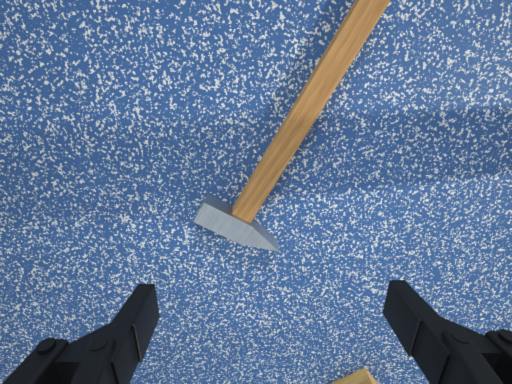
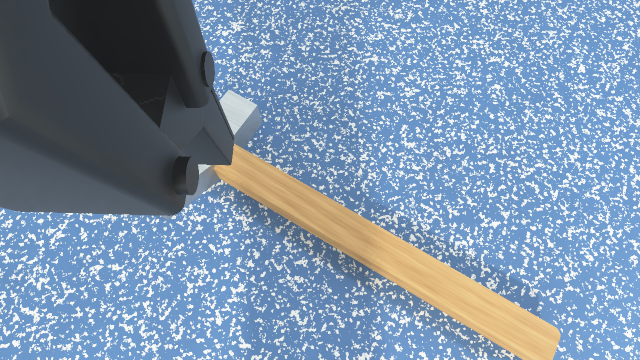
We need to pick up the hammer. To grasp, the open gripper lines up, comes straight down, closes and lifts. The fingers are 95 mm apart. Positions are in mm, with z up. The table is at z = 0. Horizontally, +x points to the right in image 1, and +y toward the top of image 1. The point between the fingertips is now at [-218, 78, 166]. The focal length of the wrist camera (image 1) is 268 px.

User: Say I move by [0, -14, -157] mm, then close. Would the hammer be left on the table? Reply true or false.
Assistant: true

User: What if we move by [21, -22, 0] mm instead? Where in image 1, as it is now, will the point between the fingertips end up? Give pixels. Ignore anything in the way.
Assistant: [319, 336]

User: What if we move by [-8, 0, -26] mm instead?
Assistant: [252, 262]

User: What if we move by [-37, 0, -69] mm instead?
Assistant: [206, 222]

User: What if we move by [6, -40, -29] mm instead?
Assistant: [278, 317]
